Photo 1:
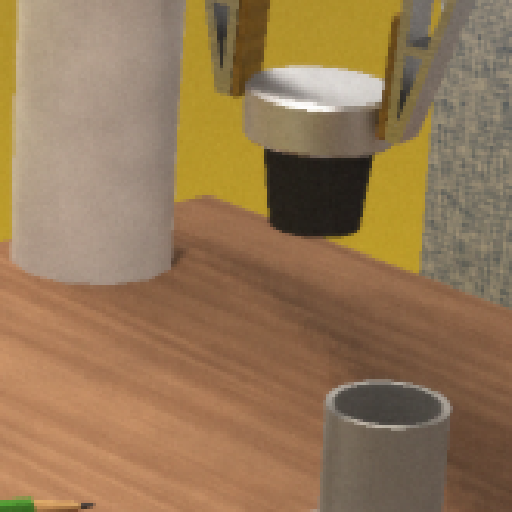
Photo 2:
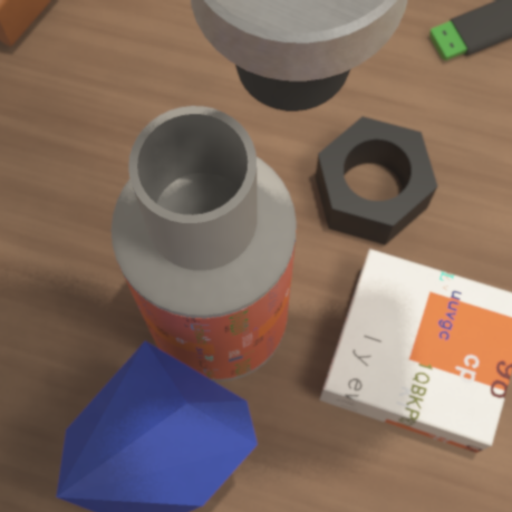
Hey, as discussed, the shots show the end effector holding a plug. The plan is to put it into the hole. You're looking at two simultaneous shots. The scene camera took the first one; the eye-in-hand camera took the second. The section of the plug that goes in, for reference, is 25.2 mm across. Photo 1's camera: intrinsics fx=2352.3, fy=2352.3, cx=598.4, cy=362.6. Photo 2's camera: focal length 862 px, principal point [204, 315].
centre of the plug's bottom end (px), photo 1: [314, 223]
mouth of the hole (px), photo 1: [388, 404]
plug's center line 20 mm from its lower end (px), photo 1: [319, 140]
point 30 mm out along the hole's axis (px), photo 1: [397, 285]
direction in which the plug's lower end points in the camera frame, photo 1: [-0.10, 0.93, 0.36]
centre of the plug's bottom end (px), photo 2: [293, 60]
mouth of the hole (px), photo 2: [192, 163]
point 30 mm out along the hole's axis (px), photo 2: [180, 96]
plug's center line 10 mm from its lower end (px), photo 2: [295, 28]
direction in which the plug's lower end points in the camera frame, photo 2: [0.06, 0.28, 0.96]
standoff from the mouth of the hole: 40.8 mm
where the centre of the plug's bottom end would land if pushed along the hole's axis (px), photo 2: [286, 159]
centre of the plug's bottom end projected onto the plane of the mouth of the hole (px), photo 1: [304, 384]

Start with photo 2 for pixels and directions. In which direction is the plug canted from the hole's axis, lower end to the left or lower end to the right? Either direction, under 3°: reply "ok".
ok
